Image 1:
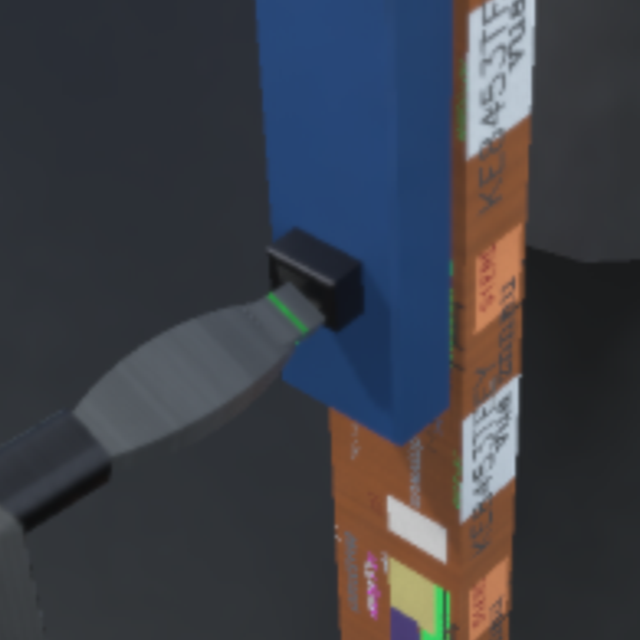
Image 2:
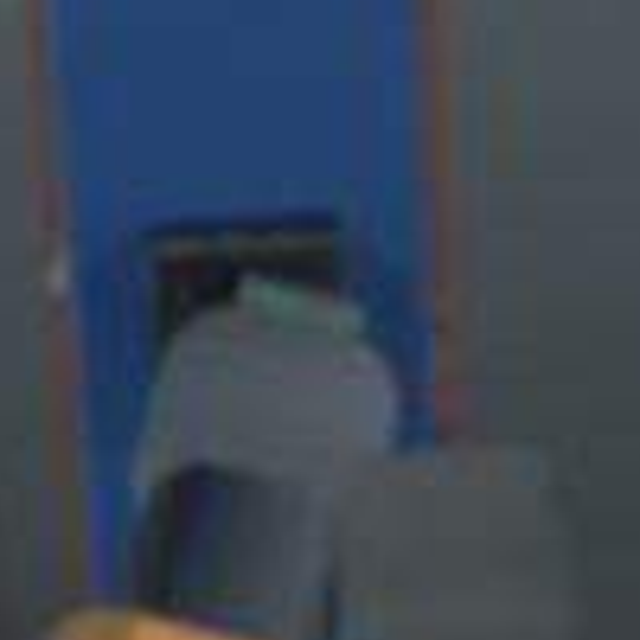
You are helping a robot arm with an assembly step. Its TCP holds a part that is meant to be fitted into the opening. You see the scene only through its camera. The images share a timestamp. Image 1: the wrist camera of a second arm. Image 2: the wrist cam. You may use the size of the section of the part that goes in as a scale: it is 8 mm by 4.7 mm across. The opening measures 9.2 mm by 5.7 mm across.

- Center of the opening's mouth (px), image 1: [300, 291]
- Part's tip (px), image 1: [305, 310]
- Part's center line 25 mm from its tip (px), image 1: [170, 393]
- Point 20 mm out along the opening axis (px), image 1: [204, 363]
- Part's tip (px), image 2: [297, 321]
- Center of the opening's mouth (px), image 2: [247, 310]
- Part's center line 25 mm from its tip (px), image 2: [263, 452]
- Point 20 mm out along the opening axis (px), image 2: [250, 409]
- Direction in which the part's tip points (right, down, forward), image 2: [0.08, -0.31, 0.95]
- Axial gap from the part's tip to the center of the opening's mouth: 2.5 mm
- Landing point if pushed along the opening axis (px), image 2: [296, 310]
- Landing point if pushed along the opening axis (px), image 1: [317, 301]
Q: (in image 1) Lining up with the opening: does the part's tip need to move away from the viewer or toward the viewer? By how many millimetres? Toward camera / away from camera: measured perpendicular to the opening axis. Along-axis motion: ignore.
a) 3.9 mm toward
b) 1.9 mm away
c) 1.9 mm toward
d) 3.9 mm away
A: b
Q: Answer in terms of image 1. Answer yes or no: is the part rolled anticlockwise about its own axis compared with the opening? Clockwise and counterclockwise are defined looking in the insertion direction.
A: No
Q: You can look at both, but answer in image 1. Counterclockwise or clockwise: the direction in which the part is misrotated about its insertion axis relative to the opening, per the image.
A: clockwise
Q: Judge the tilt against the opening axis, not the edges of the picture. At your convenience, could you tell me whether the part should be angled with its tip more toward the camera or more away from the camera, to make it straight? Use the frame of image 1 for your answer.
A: Away
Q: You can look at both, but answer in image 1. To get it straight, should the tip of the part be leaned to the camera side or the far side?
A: Lean it 4° to the far side.
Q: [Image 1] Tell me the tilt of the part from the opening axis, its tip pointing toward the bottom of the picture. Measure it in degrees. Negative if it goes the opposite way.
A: 5
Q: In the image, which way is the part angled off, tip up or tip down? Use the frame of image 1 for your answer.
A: Tip down
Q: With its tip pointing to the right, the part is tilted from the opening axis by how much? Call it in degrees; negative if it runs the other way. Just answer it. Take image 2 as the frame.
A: 6
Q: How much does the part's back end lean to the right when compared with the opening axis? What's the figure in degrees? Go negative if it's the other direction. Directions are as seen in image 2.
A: -6
